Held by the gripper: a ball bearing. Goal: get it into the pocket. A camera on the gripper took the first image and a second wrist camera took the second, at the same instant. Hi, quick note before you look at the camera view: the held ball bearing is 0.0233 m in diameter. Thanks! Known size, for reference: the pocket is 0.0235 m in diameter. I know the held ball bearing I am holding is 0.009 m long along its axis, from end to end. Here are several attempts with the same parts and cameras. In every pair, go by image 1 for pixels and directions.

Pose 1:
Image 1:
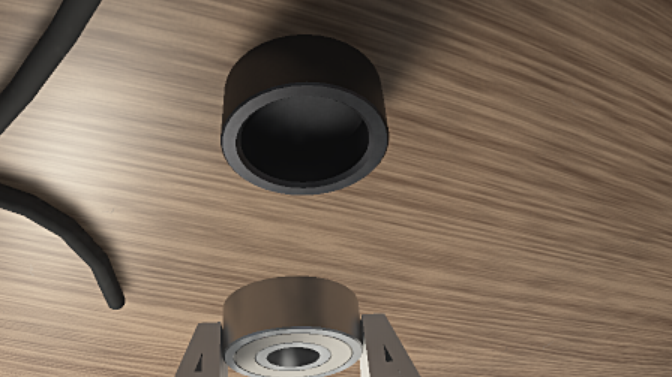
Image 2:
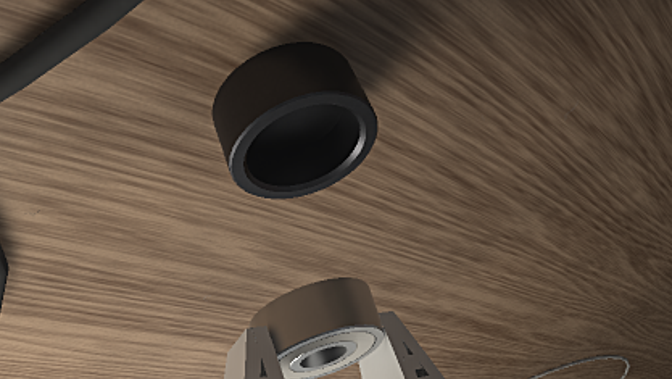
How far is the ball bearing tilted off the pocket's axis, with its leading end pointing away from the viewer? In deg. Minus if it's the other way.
-0.5

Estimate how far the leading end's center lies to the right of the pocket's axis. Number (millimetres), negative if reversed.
-3.3

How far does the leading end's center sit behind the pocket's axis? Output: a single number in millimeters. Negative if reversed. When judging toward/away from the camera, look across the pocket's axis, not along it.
11.2

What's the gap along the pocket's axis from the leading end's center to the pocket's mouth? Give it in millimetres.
27.3 mm

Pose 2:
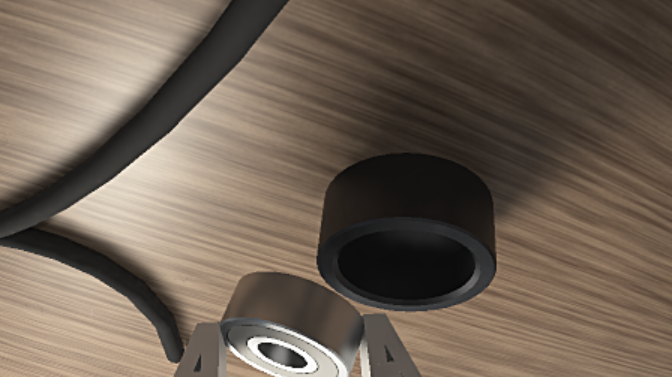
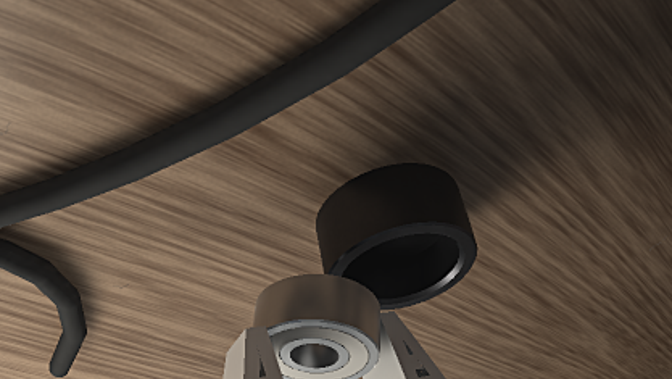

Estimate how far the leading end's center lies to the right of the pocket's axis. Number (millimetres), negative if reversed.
-17.4

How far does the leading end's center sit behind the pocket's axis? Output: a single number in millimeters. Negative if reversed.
5.0

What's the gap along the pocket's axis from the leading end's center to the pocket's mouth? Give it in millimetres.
6.6 mm

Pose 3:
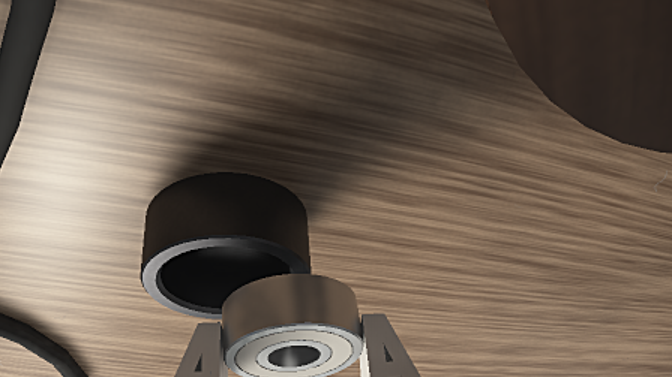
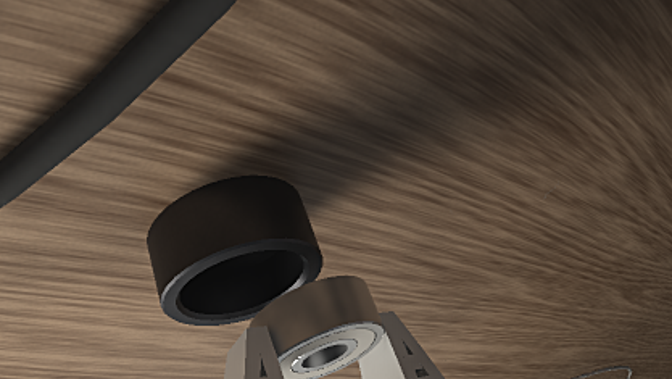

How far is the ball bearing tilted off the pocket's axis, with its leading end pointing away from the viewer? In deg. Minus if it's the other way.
2.1

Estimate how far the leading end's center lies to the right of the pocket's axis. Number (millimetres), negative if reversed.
11.0

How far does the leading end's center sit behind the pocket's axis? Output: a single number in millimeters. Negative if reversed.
-1.6

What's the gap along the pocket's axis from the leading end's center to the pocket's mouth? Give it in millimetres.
6.3 mm

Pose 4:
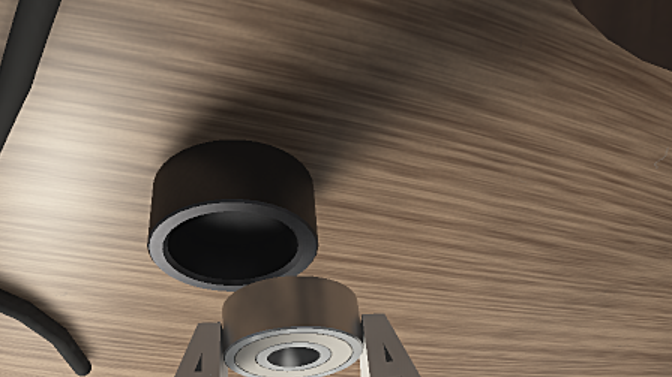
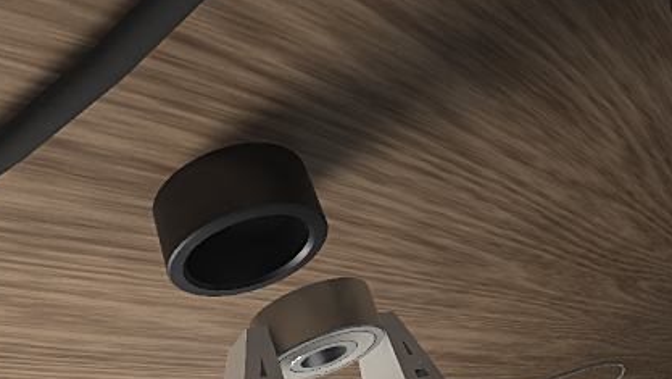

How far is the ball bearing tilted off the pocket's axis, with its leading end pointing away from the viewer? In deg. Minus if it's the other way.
0.1

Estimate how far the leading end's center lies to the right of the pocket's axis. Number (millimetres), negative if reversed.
9.7

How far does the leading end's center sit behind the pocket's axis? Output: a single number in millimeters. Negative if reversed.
1.3

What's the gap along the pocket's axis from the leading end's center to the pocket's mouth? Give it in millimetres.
11.1 mm

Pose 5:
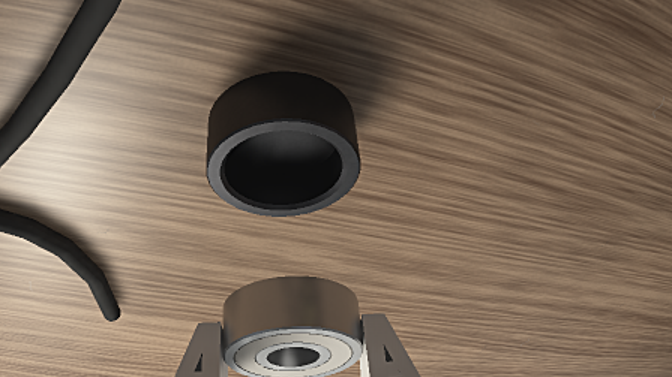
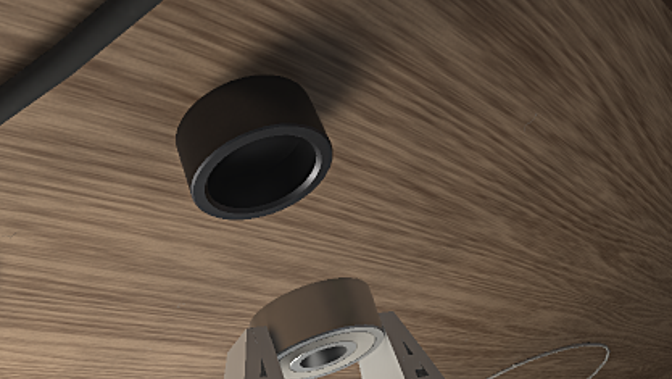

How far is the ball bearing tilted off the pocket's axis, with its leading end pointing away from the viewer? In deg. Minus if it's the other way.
0.0

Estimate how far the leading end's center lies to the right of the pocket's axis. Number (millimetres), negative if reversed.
0.0

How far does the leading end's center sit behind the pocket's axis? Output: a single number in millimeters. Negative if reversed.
0.0

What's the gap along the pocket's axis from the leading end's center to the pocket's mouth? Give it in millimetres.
29.9 mm
